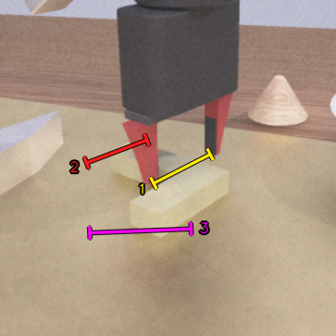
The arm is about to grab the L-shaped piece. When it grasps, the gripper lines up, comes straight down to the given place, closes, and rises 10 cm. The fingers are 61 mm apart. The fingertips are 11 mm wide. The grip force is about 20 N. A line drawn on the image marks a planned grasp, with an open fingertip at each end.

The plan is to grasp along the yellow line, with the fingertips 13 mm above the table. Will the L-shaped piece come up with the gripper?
Yes
